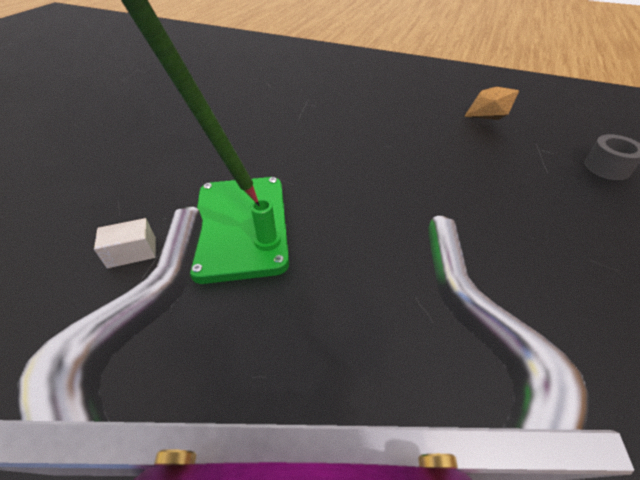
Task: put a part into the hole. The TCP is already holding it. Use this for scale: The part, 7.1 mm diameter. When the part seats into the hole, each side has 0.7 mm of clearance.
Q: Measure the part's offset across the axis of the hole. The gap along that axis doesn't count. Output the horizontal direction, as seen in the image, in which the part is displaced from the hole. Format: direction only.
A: left
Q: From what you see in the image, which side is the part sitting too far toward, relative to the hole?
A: The left
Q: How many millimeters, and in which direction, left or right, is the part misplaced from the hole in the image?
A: 1.1 mm, left
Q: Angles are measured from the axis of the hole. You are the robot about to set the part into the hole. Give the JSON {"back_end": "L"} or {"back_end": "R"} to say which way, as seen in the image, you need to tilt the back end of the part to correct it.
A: {"back_end": "R"}
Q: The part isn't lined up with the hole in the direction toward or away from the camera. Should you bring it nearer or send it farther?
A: Farther
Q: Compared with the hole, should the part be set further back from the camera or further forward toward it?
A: Further back
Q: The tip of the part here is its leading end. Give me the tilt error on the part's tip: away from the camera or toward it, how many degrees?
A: Away from the camera, 7°
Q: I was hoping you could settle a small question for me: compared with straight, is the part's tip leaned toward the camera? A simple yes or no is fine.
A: No
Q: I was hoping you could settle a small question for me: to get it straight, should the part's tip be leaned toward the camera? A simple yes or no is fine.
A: Yes
